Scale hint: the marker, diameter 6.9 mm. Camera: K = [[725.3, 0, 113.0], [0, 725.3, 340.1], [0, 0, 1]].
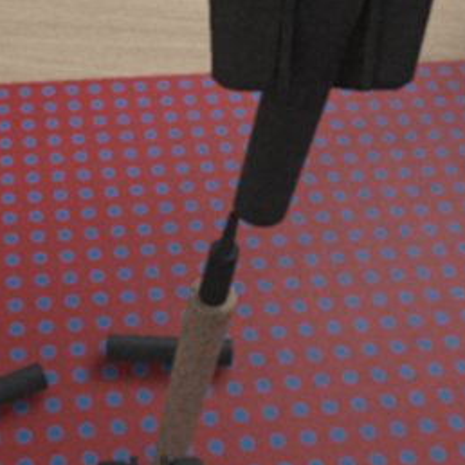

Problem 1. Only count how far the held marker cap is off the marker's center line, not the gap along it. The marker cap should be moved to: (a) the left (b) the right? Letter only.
a
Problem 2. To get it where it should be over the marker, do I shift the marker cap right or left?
left
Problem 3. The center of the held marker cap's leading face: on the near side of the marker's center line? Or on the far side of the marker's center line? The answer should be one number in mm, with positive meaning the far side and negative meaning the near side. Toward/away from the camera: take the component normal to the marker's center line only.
3.3
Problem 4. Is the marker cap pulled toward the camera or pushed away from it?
pushed
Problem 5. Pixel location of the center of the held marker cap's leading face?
(259, 207)
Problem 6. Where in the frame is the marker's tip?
(234, 214)
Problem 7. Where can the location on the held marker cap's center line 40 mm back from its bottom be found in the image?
(315, 24)
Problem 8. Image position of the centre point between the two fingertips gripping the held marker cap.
(306, 89)
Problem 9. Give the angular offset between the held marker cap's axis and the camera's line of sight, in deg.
44 degrees
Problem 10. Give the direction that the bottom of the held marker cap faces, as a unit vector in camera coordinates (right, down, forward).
[-0.04, 0.52, 0.85]
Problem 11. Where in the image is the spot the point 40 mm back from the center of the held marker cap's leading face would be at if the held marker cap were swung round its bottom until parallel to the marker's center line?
(315, 24)
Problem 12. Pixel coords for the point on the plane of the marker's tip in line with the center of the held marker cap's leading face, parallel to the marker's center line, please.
(259, 208)
